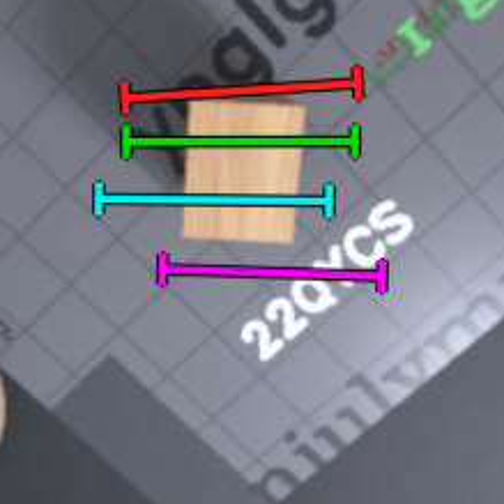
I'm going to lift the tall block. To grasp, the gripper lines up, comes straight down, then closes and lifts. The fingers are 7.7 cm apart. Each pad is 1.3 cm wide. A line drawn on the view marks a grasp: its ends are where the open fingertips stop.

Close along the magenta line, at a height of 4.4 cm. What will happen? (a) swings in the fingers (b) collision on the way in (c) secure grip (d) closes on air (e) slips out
d
